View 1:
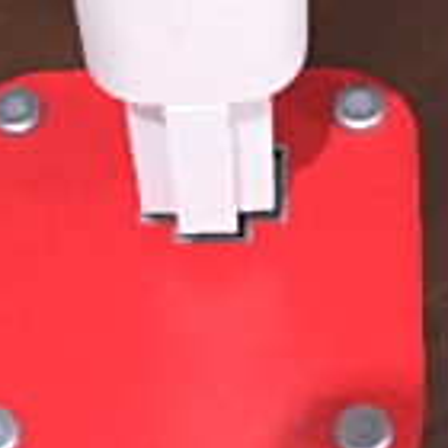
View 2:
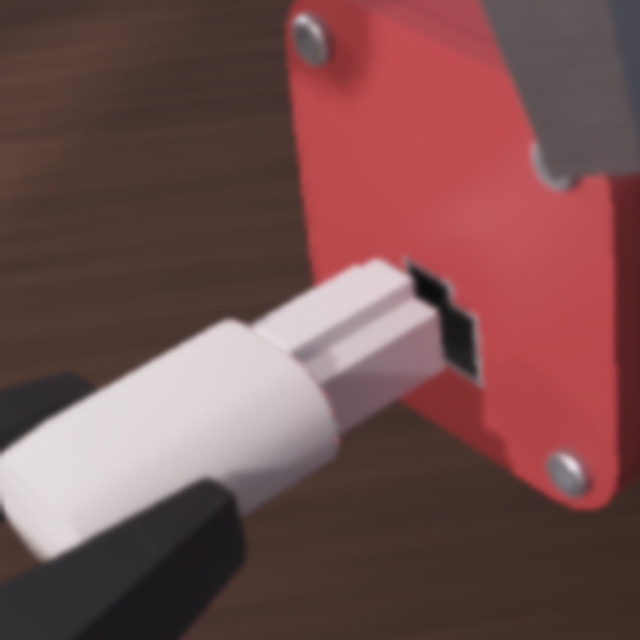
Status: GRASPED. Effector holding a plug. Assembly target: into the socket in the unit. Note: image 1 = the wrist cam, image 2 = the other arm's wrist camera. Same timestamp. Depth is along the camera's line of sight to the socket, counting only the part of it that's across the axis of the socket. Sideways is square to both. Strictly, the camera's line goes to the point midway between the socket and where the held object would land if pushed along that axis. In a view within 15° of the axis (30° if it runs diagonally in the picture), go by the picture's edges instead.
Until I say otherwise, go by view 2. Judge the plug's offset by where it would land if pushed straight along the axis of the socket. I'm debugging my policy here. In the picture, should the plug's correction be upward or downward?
Downward
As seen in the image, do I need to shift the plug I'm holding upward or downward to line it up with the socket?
downward
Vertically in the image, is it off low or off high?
High
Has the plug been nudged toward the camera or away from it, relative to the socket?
Toward it
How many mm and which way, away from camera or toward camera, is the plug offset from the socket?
2 mm toward the camera.
